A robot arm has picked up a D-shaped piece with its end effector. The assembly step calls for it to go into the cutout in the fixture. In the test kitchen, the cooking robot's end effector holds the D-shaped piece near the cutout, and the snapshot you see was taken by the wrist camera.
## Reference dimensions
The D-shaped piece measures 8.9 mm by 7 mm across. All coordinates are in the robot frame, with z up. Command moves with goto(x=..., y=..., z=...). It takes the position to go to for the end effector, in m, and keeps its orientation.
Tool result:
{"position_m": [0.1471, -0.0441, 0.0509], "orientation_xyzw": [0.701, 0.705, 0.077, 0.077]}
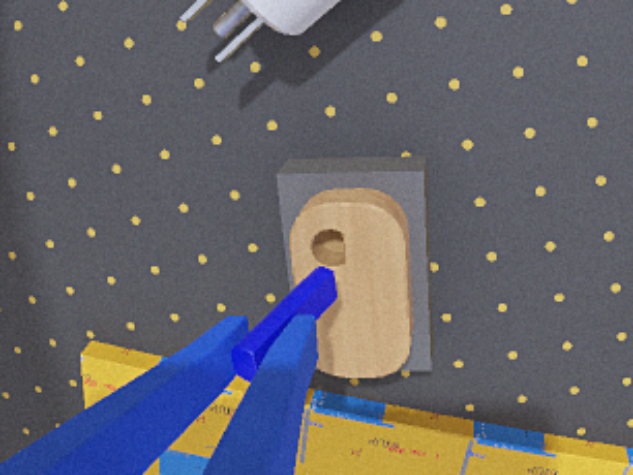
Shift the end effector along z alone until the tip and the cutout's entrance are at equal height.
goto(x=0.1471, y=-0.0441, z=0.0424)

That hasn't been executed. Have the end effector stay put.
goto(x=0.1471, y=-0.0441, z=0.0509)
